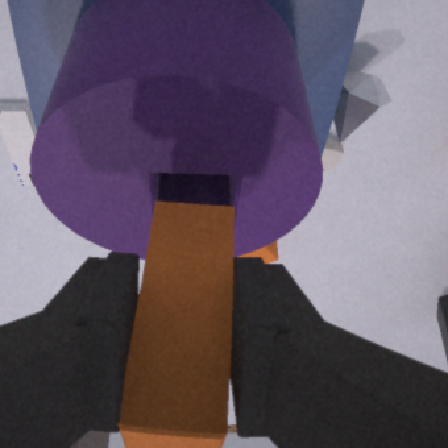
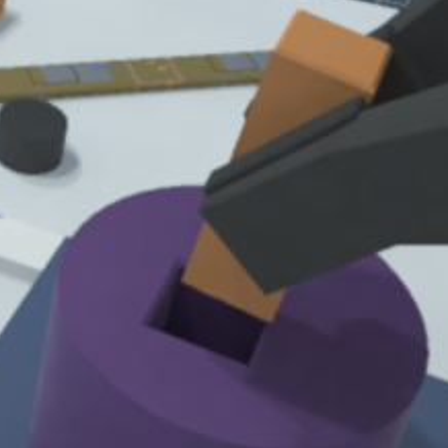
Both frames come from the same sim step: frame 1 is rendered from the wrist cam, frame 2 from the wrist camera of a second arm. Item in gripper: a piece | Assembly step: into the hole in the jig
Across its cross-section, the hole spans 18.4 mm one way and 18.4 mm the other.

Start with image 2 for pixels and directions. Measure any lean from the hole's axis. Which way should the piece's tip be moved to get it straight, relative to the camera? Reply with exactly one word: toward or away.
away

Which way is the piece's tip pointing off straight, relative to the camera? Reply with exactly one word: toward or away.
toward

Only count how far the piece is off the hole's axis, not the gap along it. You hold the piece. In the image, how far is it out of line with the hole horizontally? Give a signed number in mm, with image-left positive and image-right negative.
-2.5 mm

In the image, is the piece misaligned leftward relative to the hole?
No

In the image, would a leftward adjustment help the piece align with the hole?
Yes

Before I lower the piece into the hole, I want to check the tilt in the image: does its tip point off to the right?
No
